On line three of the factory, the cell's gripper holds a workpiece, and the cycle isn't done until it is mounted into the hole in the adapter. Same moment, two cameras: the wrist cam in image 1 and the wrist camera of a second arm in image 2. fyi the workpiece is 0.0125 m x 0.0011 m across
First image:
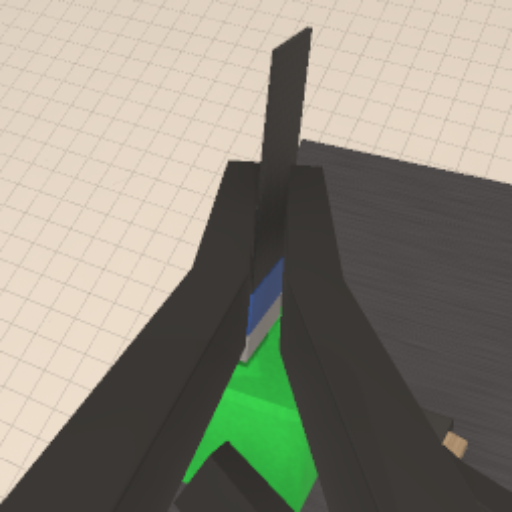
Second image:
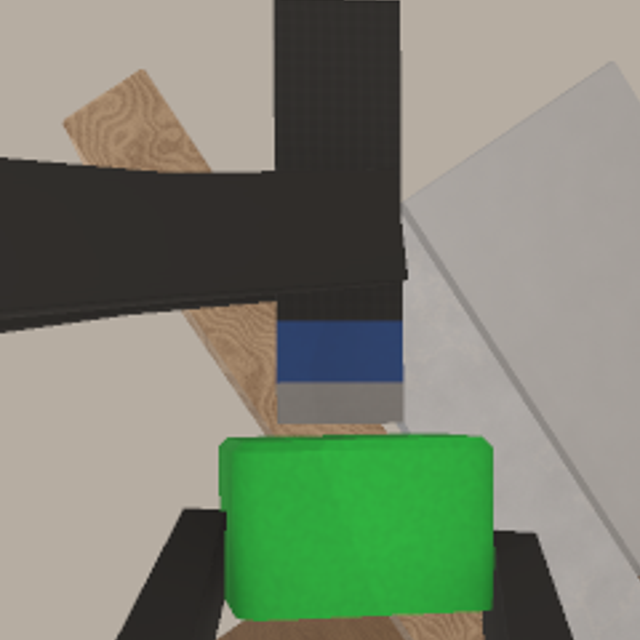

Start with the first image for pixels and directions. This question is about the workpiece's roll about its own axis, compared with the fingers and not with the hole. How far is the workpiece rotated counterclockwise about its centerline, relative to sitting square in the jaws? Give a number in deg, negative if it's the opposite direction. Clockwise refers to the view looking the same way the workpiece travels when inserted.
-19
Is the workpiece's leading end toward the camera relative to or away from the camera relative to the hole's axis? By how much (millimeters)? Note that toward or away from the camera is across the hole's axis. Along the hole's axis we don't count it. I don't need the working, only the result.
1.6 mm toward
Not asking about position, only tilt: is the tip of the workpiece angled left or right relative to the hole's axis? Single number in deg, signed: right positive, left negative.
0
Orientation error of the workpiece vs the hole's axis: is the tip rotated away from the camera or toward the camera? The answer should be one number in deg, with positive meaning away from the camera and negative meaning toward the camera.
0
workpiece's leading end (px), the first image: (259, 337)
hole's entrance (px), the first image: (259, 338)
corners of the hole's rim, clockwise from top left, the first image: (270, 313), (282, 316), (247, 366), (234, 361)
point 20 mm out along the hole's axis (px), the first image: (273, 206)
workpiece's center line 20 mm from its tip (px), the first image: (274, 201)
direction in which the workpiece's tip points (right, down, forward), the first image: [-0.08, 0.93, 0.37]
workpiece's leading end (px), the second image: (340, 423)
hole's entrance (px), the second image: (354, 436)
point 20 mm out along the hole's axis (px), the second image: (351, 233)
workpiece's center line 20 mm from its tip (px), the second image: (338, 219)
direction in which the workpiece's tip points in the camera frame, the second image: [0.01, 1.00, 0.03]
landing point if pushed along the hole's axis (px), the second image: (340, 437)
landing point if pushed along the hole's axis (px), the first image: (258, 345)
